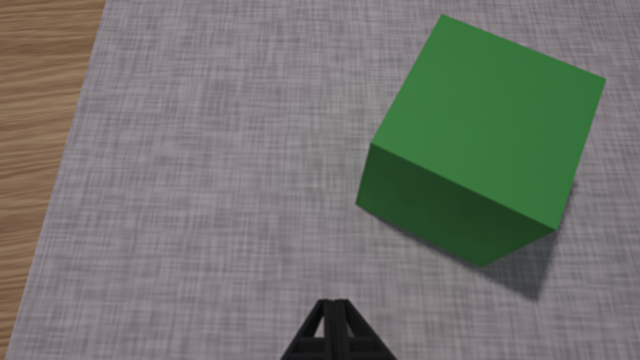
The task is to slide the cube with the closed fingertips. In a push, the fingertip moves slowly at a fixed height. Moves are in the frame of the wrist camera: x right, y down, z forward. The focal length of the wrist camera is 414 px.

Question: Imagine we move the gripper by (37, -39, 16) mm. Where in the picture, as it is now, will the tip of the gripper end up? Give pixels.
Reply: (429, 190)

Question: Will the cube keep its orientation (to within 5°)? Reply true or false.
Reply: true

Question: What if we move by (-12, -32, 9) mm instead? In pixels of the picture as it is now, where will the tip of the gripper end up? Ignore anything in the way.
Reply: (298, 211)

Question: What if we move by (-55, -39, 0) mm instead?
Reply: (169, 193)
